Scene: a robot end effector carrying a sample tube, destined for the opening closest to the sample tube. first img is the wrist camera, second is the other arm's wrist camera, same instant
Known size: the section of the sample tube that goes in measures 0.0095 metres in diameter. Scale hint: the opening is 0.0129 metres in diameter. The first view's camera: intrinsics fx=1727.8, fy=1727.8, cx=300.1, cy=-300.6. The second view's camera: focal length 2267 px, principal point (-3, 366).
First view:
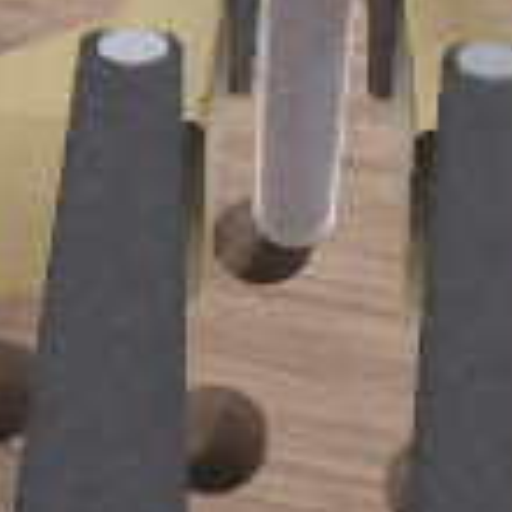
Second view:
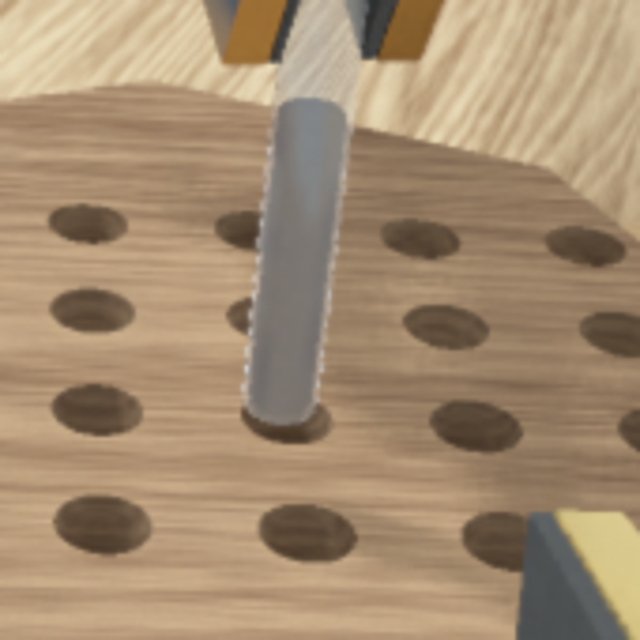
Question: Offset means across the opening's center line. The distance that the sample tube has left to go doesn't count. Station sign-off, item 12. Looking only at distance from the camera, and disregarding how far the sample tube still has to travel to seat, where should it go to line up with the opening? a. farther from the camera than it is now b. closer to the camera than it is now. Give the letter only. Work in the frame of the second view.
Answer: b
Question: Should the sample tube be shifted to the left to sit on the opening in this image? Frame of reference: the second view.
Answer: No
